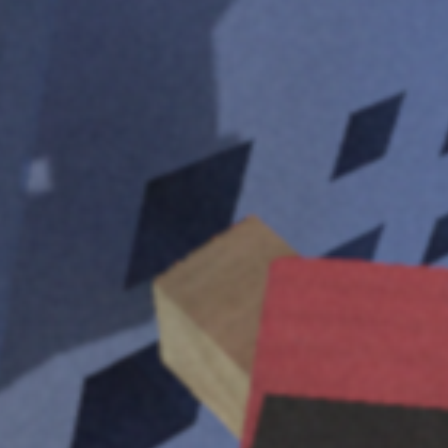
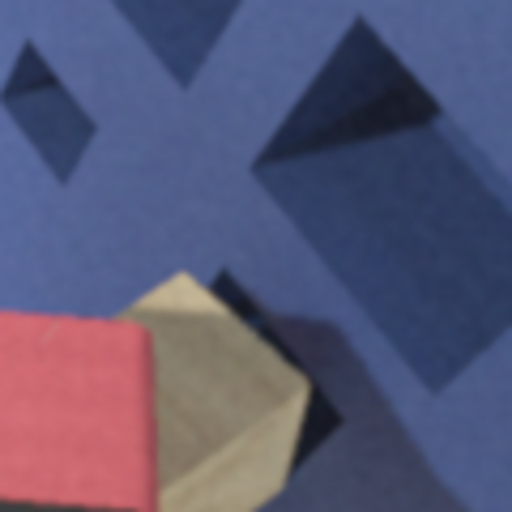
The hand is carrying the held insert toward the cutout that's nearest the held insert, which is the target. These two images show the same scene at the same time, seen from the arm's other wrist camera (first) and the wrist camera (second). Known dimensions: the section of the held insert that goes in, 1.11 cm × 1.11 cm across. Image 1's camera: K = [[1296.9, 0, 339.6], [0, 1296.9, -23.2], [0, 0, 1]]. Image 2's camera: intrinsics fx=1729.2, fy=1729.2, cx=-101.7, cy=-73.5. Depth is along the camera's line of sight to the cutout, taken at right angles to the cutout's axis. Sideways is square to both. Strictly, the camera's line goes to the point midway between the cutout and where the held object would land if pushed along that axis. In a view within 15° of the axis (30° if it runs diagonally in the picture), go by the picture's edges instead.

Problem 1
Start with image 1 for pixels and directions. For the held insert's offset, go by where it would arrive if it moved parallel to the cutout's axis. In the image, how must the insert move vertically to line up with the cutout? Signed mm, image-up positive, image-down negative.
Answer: +3.6 mm
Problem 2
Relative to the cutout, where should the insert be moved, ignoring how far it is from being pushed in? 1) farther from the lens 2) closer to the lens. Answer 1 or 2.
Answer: 2
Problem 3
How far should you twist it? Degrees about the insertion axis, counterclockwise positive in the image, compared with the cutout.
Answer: -16
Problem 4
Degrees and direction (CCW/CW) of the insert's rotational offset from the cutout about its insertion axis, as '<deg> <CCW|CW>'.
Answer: 16 CCW
